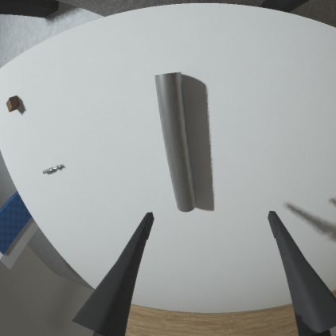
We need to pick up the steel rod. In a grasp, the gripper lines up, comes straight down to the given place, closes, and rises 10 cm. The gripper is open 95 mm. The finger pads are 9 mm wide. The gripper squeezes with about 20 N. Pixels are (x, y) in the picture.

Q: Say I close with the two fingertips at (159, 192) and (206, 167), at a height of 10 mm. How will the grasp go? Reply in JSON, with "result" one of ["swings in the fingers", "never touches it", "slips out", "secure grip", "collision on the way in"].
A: {"result": "swings in the fingers"}
